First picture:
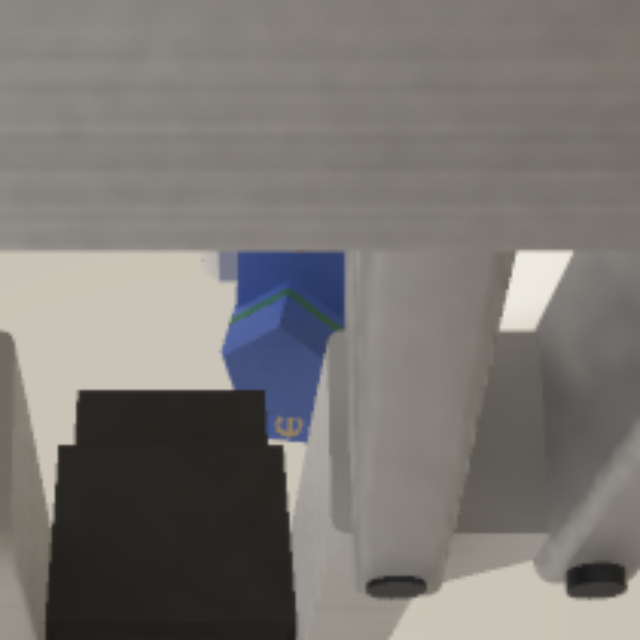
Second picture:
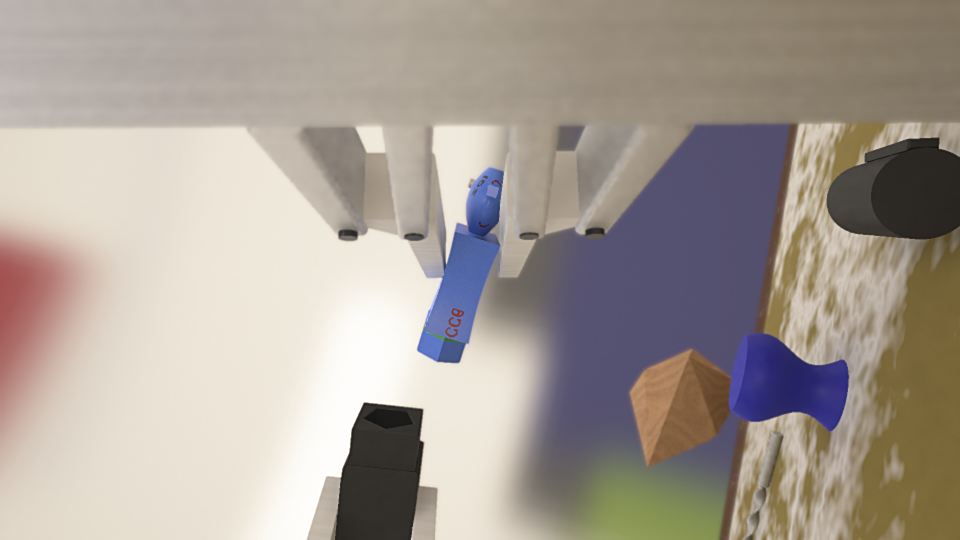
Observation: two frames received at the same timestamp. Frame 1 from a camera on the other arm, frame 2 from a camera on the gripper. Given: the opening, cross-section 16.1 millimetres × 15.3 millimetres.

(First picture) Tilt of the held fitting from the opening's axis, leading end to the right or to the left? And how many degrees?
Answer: 10 degrees left

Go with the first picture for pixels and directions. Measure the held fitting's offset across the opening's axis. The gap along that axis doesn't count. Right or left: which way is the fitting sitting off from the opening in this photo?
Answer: right

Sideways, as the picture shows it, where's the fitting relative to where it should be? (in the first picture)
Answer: Too far right

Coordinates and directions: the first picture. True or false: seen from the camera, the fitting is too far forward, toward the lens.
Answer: False

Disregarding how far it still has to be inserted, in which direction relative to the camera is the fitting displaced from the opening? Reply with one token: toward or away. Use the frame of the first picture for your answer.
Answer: away
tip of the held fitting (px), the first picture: [276, 377]
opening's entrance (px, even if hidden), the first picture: [171, 467]
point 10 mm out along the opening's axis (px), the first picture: [171, 418]
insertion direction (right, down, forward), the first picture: [0.00, 0.66, -0.75]
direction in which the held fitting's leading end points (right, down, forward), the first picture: [-0.18, 0.64, -0.75]
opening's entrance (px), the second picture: [389, 417]
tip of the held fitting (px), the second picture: [438, 355]
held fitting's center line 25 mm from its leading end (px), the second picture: [461, 282]
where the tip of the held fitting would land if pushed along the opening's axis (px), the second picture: [430, 419]
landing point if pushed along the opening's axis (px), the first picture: [284, 481]
